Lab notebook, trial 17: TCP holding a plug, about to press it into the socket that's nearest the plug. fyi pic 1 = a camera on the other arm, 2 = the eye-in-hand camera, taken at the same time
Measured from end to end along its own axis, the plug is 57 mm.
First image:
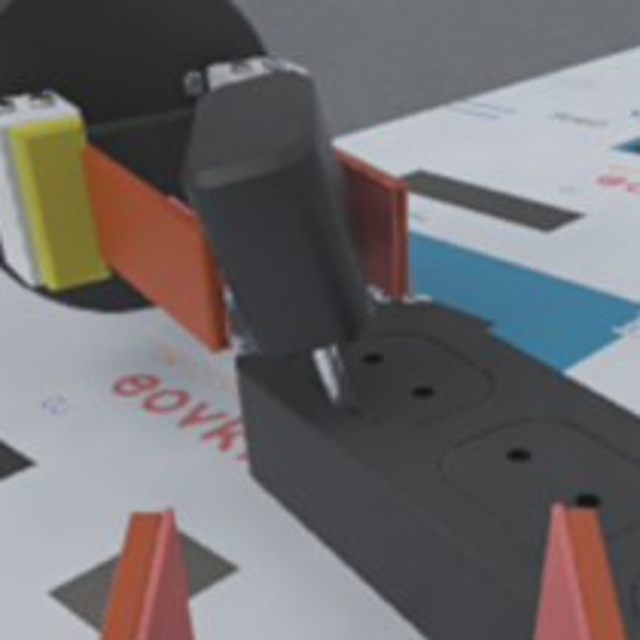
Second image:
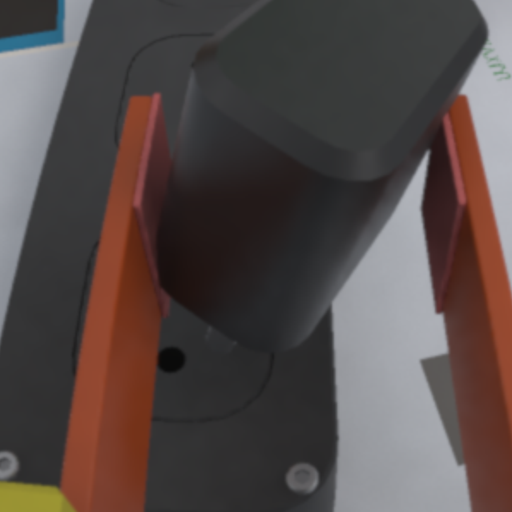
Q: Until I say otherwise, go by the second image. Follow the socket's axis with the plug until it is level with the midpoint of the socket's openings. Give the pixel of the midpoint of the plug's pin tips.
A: (253, 313)

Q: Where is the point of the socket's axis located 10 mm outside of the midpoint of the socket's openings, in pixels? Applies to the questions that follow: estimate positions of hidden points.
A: (166, 274)

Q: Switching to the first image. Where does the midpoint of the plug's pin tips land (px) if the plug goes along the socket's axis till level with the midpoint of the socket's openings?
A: (343, 391)

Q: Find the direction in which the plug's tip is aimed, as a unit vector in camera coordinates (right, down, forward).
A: [0.22, 0.71, 0.67]

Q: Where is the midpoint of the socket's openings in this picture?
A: (397, 375)

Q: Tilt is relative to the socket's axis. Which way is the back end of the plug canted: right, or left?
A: It's canted left.

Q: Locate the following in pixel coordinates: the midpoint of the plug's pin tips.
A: (342, 376)

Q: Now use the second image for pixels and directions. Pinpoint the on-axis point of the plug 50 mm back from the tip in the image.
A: (345, 72)

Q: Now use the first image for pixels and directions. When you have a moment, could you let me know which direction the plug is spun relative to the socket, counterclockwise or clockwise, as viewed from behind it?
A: Clockwise

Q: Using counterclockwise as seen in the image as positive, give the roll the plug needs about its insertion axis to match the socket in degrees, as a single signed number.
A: 31

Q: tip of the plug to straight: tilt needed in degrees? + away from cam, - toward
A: -8°

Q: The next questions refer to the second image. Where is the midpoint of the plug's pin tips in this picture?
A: (252, 302)

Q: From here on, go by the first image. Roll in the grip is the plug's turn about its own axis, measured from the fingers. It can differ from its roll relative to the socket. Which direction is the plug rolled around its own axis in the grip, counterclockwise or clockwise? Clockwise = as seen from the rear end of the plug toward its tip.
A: Clockwise

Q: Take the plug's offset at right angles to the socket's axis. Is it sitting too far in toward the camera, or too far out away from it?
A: Too far in toward the camera

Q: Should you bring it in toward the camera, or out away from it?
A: Out away from it

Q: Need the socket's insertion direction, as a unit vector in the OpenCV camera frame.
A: [0.00, 0.83, 0.56]

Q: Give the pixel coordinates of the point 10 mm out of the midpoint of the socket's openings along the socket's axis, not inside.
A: (395, 332)

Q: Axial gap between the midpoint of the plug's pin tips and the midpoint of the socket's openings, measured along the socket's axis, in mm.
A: 3.5 mm

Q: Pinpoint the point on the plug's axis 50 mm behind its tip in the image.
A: (259, 151)

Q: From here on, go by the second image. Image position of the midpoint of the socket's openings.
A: (175, 308)

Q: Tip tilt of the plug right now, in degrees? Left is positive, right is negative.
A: +15°

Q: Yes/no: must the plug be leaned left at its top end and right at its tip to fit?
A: yes
